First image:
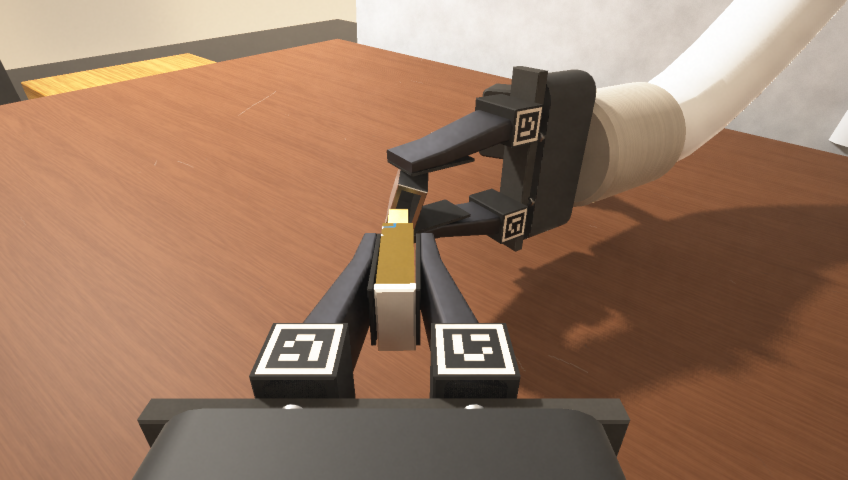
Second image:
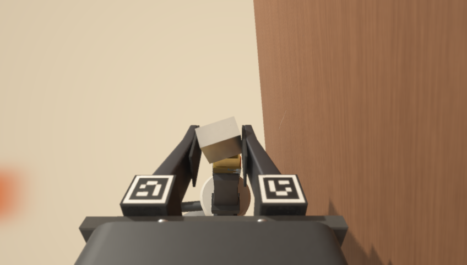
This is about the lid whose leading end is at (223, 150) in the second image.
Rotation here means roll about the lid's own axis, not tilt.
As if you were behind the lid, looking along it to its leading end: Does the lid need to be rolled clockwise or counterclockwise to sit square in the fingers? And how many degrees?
clockwise, 17.1 degrees
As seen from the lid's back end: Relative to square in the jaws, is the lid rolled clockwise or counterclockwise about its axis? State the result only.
counterclockwise
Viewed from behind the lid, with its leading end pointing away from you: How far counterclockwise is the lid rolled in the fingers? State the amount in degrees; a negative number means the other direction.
17.1
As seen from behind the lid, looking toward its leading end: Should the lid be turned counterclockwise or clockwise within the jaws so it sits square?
clockwise
